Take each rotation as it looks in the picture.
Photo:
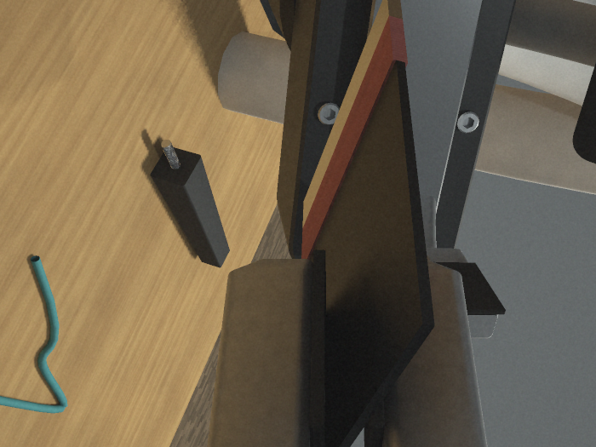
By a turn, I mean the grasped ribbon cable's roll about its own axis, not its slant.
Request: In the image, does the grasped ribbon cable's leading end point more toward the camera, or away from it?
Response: Away
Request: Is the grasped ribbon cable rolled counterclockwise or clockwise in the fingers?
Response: Clockwise
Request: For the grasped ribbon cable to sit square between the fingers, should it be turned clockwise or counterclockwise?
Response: Counterclockwise
